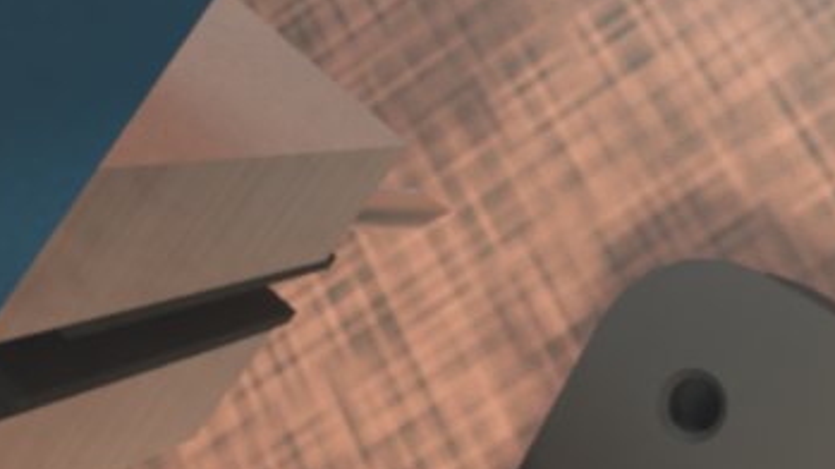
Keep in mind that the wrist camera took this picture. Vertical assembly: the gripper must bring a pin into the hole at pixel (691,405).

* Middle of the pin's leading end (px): (448,211)
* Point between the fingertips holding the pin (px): (213,200)
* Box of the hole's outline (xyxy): [665, 377, 718, 434]
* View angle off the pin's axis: 33 degrees
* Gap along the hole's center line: 6.2 mm
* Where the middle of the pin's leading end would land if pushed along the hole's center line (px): (480,219)

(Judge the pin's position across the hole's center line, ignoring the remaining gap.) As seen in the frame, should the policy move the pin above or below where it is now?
Below

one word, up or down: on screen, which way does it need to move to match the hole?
down

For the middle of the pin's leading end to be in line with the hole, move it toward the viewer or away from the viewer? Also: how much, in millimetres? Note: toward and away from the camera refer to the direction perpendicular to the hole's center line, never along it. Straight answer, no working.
22.9 mm toward

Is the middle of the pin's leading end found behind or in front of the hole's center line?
Behind

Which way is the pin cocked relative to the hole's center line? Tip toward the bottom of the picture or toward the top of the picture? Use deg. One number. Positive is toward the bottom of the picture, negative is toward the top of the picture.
-6

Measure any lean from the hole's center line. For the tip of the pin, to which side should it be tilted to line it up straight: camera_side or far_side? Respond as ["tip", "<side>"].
["tip", "far_side"]

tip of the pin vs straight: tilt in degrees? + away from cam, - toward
-4°
